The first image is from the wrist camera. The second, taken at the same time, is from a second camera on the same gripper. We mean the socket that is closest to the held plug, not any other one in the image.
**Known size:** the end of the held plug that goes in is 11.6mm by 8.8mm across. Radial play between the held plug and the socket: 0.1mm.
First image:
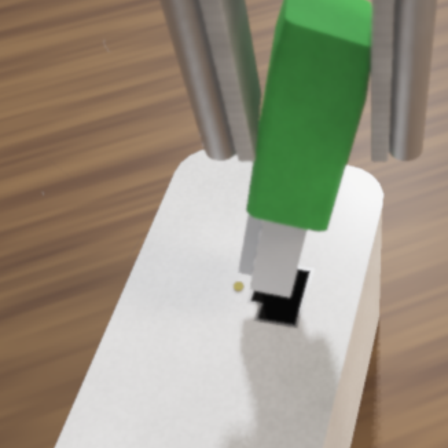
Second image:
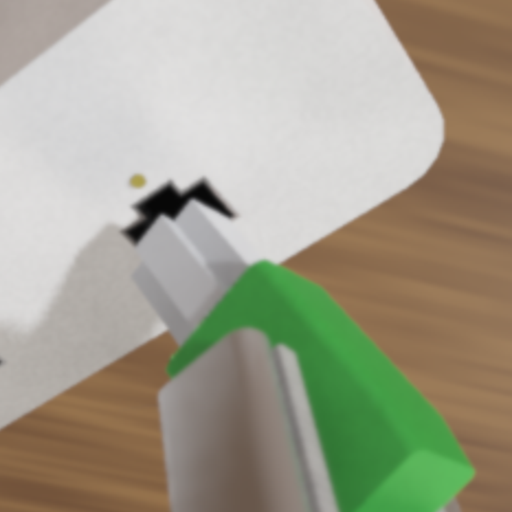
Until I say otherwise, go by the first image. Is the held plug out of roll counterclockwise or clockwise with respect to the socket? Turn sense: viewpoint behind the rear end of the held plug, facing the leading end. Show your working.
Across its leading end, its midline runs from [245, 265] to [297, 276]
Matched to the socket, that would run from [246, 262] to [296, 279]
So it's rolled about 11° counterclockwise
Final answer: counterclockwise
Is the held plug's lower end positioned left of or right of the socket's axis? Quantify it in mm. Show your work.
Leading end at [271, 270], socket at [284, 294]
Gap along the axis ≈ 6.2 mm
Pushed straight in, it lands at [276, 292]
Its miss has a component of 7.5 px left
Scale that way ≈ 5.68 px/mm
Offset = 7.5 / 5.68 = 1.3 mm
Final answer: left, 1.3 mm
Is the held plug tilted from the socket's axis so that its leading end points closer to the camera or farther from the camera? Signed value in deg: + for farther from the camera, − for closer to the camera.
-9
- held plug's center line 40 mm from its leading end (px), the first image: [328, 19]
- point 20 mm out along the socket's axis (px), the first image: [268, 215]
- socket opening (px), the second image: [179, 223]
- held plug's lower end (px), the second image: [178, 246]
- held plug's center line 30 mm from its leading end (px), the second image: [321, 426]
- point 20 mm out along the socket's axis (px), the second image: [198, 334]
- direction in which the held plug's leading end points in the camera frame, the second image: [-0.36, -0.57, 0.74]
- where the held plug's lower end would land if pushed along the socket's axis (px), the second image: [173, 215]
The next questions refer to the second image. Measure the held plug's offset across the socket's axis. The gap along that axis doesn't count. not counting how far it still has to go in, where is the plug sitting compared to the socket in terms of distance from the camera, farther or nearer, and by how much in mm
nearer, 1.4 mm
